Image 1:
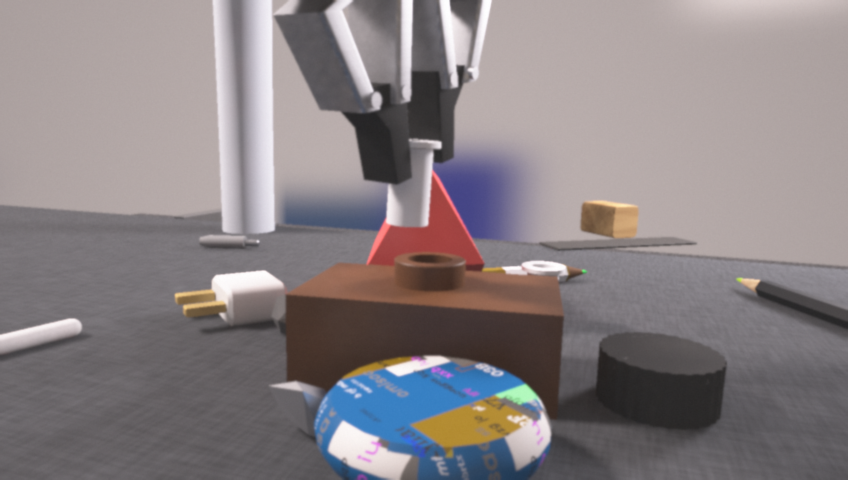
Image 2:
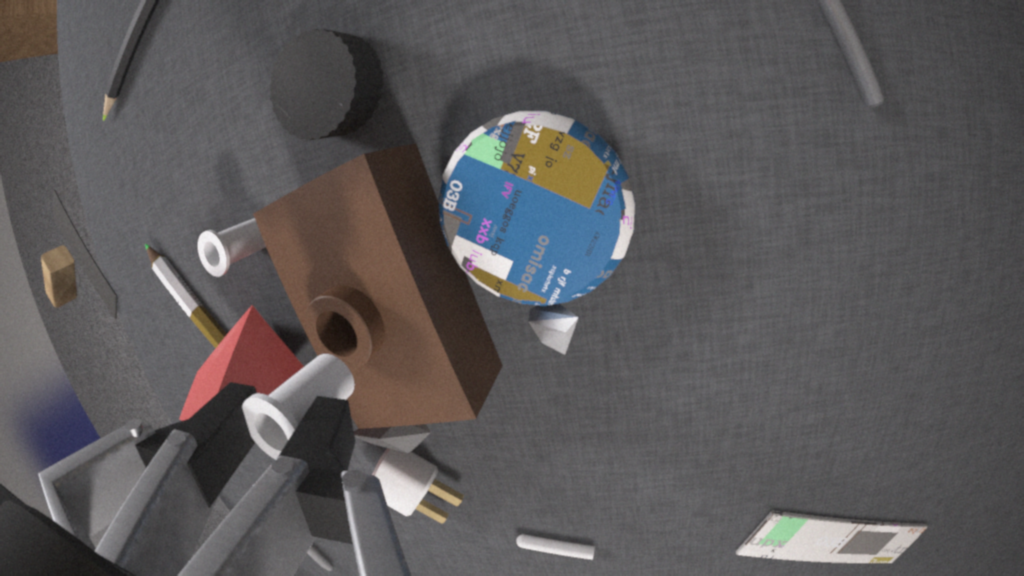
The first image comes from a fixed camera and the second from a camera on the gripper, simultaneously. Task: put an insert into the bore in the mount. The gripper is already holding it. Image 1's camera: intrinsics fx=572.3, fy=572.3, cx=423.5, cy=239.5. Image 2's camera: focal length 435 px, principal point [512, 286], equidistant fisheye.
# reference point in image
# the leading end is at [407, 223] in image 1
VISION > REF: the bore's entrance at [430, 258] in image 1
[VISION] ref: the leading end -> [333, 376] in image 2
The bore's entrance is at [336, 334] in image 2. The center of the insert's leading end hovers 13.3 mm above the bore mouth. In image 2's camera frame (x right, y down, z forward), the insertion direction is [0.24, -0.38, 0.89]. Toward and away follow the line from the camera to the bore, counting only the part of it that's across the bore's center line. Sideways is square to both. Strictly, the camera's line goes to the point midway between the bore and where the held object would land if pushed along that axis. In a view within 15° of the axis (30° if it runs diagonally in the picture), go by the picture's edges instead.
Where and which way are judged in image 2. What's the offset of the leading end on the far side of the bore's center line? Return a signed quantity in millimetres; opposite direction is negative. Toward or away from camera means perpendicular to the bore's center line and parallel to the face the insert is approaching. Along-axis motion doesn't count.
-1.2
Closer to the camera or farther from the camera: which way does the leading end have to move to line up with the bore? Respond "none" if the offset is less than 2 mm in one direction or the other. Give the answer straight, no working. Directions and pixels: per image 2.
none
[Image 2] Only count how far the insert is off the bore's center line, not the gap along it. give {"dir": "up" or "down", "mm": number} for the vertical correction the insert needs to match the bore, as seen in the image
{"dir": "up", "mm": 8.9}
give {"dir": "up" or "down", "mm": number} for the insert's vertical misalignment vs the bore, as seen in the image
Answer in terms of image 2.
{"dir": "down", "mm": 8.9}
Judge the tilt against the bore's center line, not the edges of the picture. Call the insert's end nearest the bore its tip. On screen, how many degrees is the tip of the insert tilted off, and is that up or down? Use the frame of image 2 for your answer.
2°, down
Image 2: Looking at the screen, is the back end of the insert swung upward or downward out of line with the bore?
upward
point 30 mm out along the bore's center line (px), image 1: [432, 176]
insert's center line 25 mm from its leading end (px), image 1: [411, 152]
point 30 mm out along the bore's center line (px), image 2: [276, 385]
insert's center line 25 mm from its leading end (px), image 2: [280, 423]
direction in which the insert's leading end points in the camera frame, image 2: [0.24, -0.32, 0.92]
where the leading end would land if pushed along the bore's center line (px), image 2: [356, 354]
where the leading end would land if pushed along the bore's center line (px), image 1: [406, 259]
